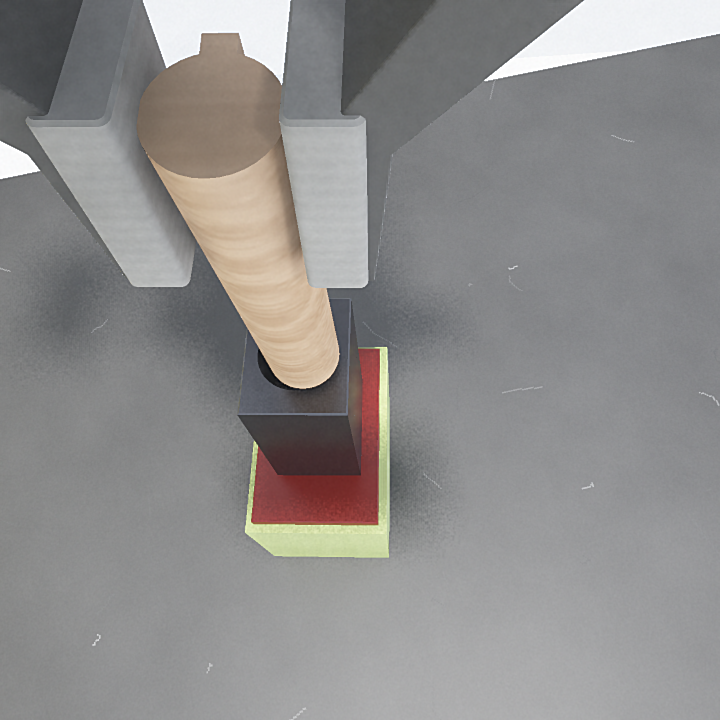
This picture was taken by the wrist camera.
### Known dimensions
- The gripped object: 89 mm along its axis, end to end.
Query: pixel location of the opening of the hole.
(296, 353)
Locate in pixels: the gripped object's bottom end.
(303, 354)
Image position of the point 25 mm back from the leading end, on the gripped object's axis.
(289, 317)
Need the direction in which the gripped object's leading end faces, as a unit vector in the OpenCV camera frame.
[0.04, 0.31, 0.95]
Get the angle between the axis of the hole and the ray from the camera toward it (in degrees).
27
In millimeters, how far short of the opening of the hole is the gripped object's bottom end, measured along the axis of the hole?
3.9 mm
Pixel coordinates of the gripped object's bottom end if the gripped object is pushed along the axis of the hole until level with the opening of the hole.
(306, 360)
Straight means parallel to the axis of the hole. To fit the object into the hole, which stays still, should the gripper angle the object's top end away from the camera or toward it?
Angle the top end 7 degrees away from the camera.
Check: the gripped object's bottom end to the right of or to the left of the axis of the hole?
Right
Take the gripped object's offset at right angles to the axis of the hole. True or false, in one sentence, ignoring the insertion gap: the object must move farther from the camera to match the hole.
True, it must move farther from the camera.
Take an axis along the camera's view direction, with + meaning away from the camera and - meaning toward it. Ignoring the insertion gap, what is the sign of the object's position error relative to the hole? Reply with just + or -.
-
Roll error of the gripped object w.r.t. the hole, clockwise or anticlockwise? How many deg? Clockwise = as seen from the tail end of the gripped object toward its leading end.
0°
